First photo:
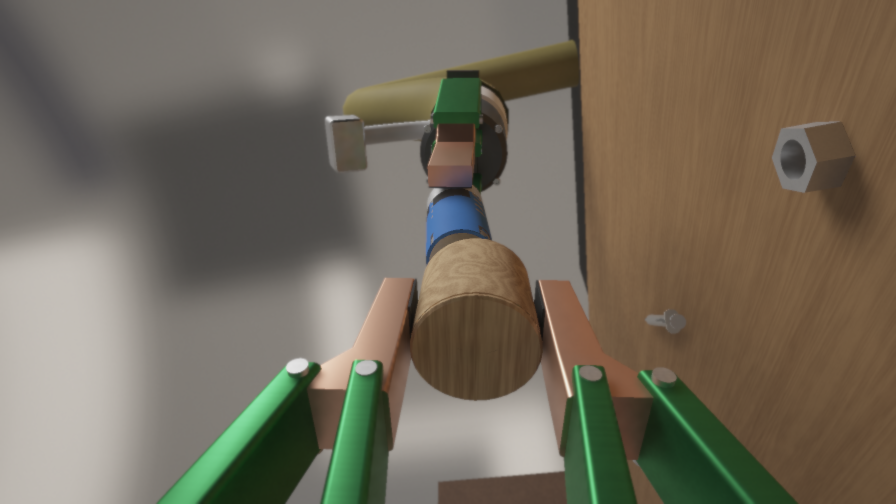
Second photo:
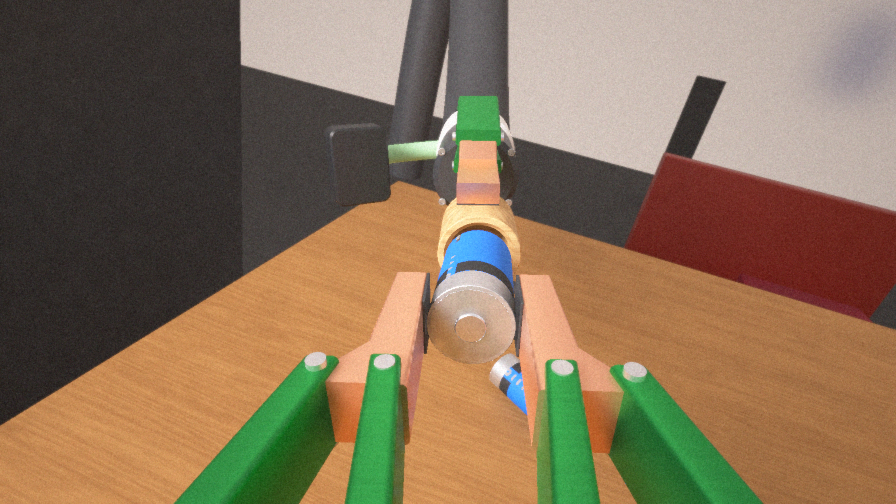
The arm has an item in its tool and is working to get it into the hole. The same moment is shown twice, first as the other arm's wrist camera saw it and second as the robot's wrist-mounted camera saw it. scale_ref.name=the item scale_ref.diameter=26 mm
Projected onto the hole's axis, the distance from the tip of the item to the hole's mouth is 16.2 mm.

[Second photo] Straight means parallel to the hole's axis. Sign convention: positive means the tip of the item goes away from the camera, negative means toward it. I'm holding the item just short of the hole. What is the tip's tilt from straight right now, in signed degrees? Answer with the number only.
5
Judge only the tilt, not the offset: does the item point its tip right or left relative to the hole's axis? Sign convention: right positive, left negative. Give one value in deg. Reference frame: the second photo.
3
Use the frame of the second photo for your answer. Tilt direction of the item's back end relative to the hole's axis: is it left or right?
Left
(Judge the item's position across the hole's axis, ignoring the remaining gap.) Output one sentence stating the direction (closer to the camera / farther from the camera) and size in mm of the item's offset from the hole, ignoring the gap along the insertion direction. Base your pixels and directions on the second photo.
The item is 5 mm closer to the camera.
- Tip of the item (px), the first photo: (461, 261)
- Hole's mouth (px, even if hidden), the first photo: (475, 285)
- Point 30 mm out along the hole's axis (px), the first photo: (475, 246)
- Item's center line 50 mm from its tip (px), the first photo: (454, 205)
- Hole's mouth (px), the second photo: (479, 255)
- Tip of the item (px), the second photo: (477, 261)
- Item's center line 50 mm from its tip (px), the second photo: (470, 326)
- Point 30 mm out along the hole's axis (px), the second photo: (479, 291)
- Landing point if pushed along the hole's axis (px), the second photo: (477, 244)
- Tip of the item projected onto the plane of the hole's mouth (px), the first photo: (459, 283)
